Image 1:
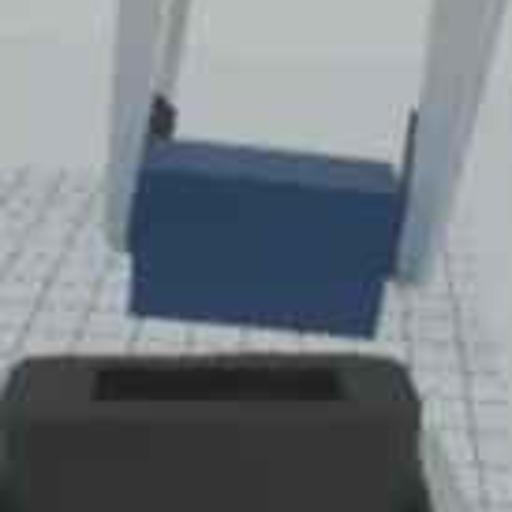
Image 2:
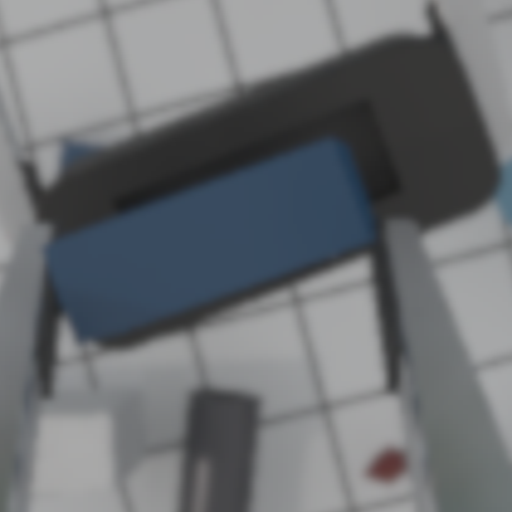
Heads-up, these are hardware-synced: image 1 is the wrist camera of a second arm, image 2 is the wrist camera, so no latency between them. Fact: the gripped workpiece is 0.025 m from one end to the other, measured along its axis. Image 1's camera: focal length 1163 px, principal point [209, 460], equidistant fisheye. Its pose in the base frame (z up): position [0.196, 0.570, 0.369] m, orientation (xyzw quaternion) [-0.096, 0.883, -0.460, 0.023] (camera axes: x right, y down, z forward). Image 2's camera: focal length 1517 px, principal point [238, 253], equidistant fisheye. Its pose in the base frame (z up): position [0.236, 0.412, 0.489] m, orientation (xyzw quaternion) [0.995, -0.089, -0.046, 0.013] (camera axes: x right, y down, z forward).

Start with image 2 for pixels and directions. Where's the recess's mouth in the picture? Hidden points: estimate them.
[258, 195]
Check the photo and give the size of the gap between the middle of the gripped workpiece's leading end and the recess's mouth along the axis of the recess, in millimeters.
11.5
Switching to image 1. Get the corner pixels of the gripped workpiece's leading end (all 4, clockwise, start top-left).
[133, 277], [367, 300], [375, 341], [127, 317]
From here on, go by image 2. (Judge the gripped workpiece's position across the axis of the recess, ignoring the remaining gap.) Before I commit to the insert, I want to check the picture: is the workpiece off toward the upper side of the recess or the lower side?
It's off toward the lower side in the picture.
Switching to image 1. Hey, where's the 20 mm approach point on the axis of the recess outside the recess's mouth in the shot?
[218, 260]
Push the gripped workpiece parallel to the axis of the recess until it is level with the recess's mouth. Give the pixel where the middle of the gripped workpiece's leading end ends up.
[250, 376]
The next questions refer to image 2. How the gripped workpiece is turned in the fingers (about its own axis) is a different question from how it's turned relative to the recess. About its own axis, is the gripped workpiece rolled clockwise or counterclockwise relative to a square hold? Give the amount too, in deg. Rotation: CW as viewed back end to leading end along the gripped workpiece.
19° counterclockwise
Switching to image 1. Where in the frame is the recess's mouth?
[218, 383]
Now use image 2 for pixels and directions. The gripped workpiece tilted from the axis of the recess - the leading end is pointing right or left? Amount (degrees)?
9° right
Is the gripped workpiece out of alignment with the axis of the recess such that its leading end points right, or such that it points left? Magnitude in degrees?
9° right
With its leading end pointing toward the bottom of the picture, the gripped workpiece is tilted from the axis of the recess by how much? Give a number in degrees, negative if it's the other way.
8
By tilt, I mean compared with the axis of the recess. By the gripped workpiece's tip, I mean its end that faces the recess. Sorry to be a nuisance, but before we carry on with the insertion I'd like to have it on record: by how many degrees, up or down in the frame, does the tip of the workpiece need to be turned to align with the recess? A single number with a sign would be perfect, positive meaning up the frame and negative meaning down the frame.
+8°
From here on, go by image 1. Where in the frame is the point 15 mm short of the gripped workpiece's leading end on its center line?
[263, 221]
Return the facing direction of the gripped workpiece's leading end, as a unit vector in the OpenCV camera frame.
[-0.10, 0.80, 0.60]
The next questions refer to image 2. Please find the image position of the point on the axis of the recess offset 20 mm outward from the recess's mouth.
[263, 216]
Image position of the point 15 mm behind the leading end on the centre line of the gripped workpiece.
[214, 242]
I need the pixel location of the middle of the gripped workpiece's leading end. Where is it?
[232, 240]
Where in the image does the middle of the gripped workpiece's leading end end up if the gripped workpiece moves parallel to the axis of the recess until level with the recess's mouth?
[231, 226]
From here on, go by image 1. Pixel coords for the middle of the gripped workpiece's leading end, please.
[251, 308]
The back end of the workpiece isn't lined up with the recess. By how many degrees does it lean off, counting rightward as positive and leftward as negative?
+6°
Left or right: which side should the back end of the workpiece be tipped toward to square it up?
Left
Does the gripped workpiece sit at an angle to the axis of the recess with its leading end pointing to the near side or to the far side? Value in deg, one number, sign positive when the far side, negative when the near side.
11
